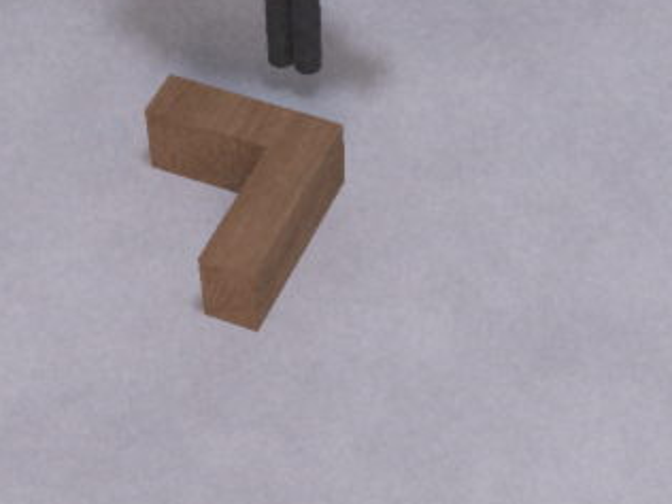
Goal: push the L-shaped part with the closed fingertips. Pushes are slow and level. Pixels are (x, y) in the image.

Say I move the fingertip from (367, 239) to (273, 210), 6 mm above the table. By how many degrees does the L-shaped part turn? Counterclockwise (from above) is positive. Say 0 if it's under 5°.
0
